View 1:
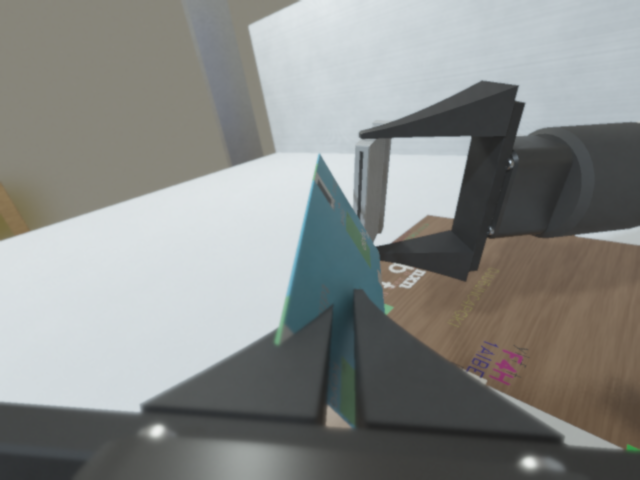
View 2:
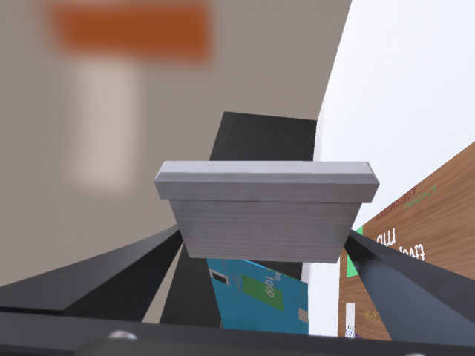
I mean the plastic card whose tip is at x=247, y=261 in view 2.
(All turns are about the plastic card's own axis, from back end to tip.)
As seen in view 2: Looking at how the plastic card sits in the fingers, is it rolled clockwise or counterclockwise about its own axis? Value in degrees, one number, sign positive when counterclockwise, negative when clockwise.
-29
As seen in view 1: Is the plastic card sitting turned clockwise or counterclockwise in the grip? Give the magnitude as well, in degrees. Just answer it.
counterclockwise, 29°
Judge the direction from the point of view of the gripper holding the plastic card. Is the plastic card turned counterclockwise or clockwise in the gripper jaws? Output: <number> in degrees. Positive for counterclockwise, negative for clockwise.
+29
